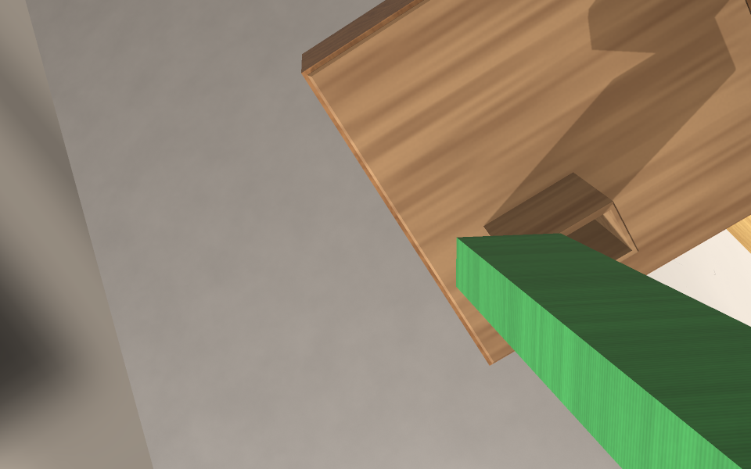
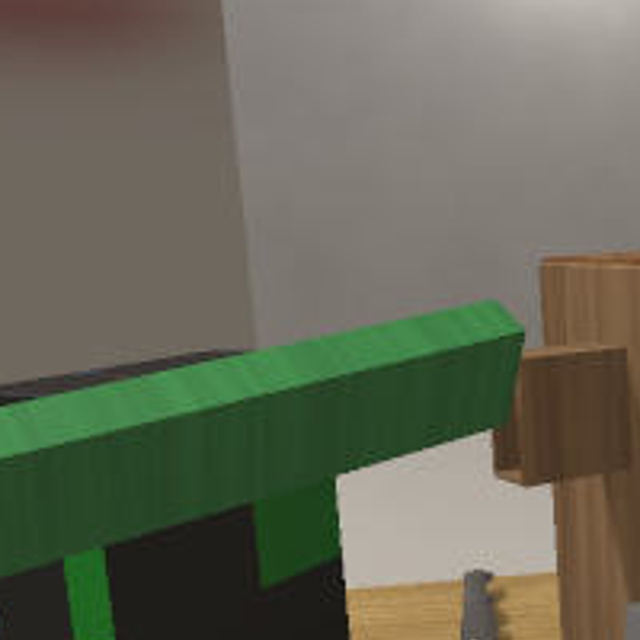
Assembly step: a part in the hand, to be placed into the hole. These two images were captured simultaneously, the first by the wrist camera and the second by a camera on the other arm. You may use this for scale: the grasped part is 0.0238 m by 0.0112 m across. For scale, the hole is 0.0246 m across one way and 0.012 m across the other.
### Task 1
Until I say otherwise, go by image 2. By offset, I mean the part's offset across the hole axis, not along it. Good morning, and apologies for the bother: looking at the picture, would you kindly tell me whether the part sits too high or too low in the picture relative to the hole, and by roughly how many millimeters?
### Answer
Too high, by 12 mm

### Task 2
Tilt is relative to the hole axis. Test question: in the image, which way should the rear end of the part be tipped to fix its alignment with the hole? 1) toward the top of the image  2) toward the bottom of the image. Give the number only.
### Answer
1

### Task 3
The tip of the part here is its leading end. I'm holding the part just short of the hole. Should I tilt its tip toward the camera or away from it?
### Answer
Toward the camera.

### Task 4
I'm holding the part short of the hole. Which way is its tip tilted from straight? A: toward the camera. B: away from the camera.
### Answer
B

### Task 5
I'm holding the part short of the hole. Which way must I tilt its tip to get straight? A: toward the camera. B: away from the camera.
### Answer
A

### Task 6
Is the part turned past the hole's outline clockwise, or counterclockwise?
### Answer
clockwise

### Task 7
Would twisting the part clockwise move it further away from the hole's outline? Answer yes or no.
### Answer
Yes

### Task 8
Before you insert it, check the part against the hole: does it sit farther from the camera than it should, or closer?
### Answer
Closer

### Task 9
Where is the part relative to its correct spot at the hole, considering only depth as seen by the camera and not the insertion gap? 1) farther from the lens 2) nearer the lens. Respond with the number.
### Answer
2

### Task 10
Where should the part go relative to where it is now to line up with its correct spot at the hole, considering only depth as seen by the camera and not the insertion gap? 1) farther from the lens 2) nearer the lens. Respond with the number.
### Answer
1
